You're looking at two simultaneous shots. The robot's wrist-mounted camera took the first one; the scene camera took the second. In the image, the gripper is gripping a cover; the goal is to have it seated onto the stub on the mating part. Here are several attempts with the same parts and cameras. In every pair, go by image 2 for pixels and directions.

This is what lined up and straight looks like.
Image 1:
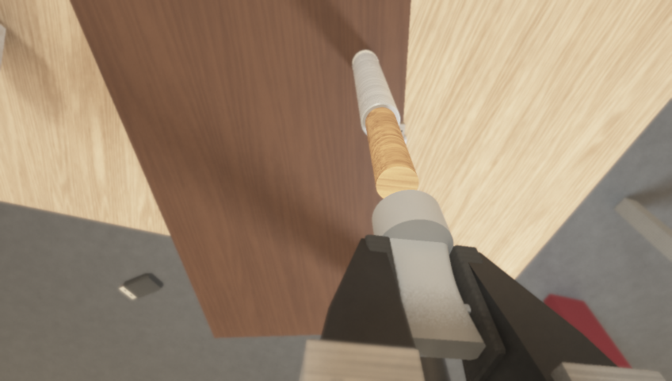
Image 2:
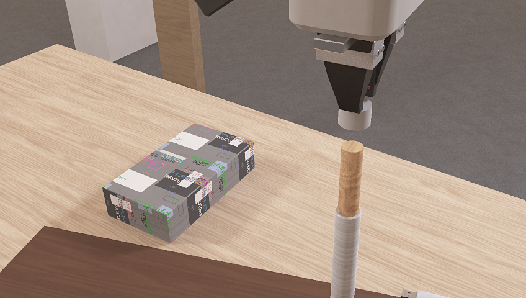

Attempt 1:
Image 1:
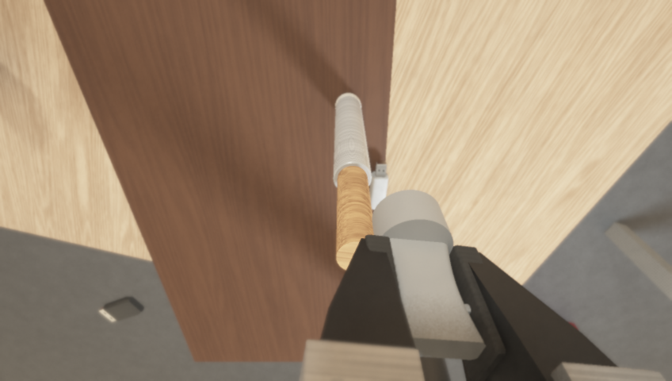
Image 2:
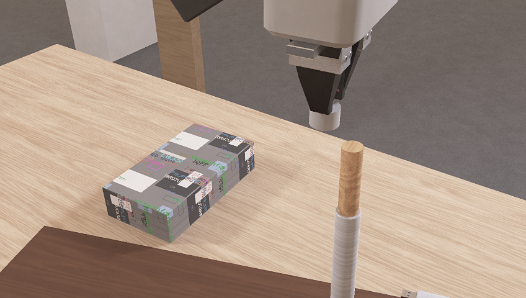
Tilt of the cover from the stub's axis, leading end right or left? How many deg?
Left, 1.7°

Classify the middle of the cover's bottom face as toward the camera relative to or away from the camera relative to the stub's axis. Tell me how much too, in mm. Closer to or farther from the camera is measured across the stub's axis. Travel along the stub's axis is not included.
Away, 17.9 mm
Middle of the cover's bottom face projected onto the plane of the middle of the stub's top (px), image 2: [323, 131]
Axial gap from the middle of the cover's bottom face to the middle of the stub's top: 6.3 mm

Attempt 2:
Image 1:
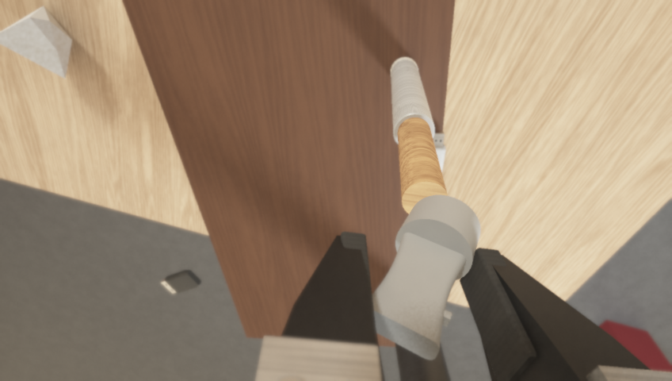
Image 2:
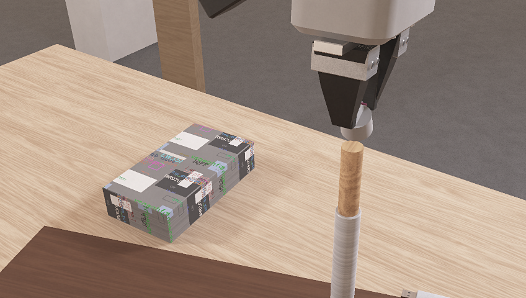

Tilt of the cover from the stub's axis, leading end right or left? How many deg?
Right, 6.4°

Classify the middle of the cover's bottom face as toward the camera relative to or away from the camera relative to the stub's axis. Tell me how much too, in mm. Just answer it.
Away, 4.5 mm
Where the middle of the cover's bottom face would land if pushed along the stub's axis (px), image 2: [355, 143]
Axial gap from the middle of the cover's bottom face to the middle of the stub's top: 11.0 mm

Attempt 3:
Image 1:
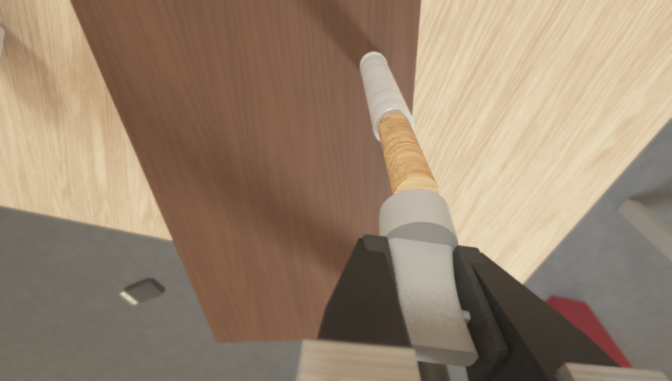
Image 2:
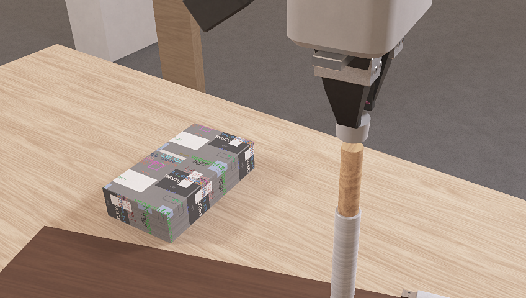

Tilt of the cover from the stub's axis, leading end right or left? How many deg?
Left, 3.8°

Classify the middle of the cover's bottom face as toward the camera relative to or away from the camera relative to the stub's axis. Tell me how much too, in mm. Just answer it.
Toward, 2.9 mm
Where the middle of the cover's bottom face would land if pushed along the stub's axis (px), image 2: [350, 148]
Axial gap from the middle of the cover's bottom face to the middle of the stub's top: 11.3 mm

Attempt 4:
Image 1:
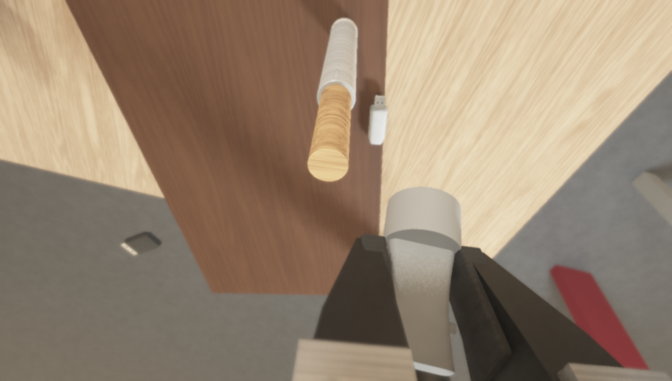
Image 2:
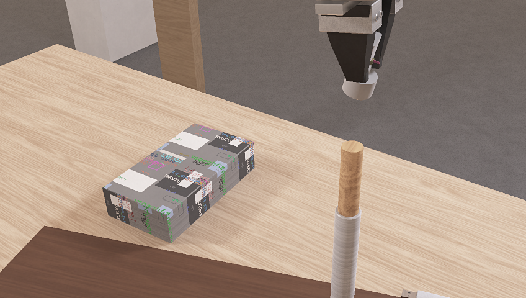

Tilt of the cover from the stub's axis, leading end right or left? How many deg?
Left, 10.8°

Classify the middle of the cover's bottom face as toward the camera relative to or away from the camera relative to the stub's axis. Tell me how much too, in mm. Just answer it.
Away, 30.7 mm
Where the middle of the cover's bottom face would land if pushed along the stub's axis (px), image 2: [354, 123]
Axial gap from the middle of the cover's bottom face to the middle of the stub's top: 26.5 mm

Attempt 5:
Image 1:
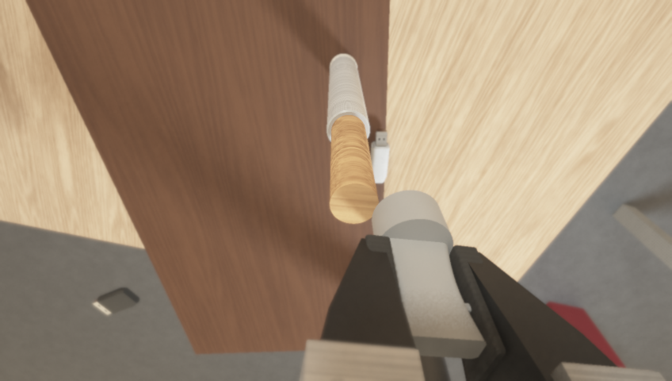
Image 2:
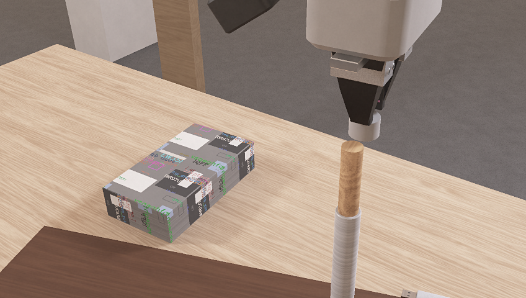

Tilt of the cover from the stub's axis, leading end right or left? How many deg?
0.0°

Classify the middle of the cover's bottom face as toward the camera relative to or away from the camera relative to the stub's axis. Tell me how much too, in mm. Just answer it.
Away, 15.1 mm
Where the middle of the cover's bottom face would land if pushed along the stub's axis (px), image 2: [363, 135]
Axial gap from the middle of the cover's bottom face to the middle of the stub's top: 1.4 mm
